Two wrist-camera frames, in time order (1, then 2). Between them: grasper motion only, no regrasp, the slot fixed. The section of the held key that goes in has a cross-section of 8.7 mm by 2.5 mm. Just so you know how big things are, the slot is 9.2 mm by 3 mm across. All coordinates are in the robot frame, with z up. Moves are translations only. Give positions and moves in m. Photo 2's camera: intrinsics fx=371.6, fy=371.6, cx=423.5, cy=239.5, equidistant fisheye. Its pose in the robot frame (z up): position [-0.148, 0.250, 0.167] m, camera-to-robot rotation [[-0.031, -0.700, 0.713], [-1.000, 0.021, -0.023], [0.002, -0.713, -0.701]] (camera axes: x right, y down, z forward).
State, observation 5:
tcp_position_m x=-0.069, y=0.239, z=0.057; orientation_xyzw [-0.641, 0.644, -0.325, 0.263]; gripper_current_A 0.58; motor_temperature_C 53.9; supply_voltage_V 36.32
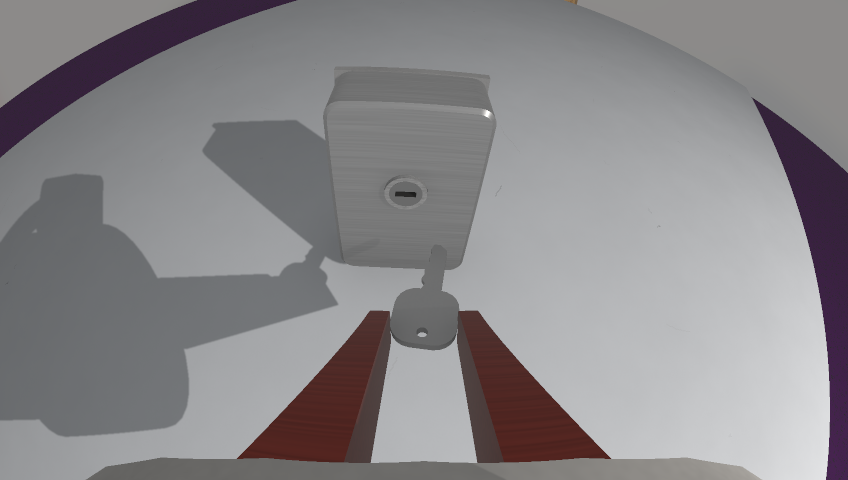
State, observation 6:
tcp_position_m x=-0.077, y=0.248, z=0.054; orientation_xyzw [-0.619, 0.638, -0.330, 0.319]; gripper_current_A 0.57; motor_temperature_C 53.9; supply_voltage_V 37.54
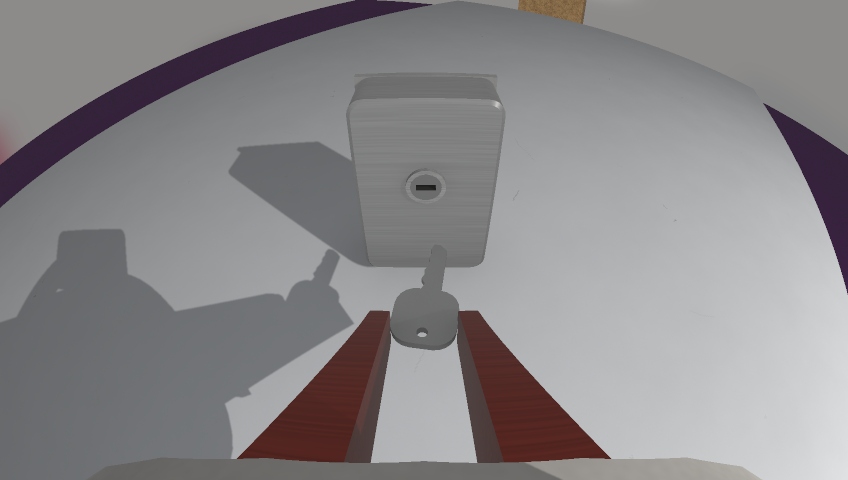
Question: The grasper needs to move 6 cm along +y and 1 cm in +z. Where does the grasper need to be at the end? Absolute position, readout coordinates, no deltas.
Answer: x=-0.077, y=0.308, z=0.064
